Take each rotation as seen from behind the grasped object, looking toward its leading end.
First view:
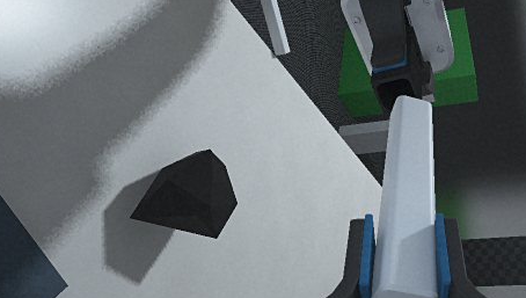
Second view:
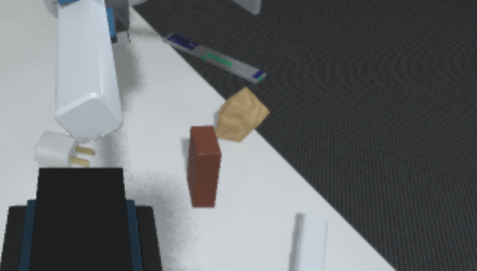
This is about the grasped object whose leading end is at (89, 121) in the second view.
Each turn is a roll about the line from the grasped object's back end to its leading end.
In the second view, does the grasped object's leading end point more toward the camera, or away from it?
Toward
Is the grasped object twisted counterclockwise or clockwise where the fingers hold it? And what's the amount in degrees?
Clockwise, 17°
